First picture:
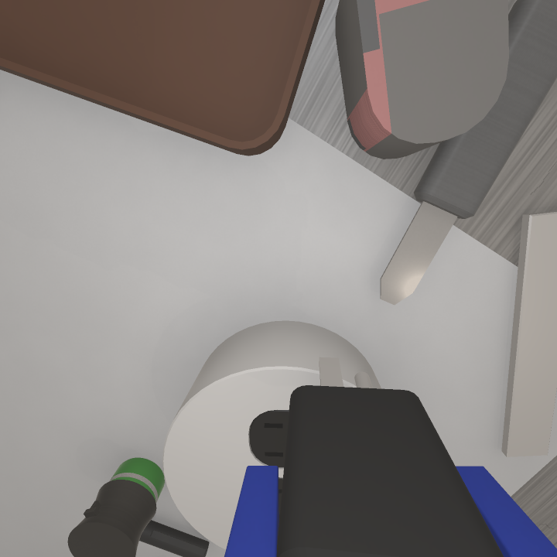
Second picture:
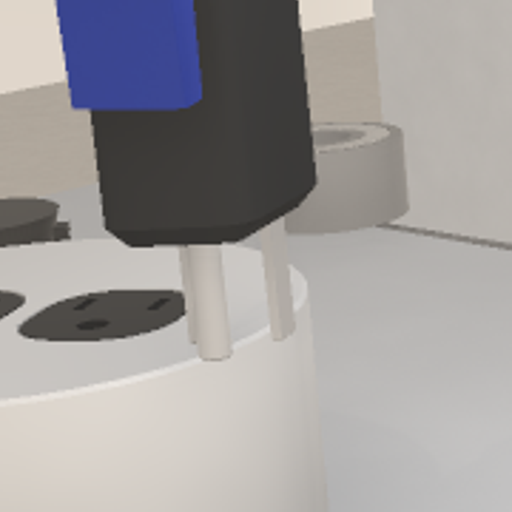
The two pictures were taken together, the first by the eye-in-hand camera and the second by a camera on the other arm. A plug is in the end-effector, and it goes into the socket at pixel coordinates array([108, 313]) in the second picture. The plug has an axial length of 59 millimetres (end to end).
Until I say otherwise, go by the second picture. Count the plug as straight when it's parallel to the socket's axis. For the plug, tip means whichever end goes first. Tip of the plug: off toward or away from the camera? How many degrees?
Toward, 3°
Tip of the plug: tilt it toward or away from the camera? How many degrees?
Away, 3°
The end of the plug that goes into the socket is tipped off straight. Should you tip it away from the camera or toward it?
away
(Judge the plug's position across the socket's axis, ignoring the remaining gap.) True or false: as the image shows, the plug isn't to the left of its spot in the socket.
True
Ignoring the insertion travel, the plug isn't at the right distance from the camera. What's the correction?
Move it farther from the camera.
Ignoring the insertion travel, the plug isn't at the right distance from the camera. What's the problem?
It's too close to the camera.
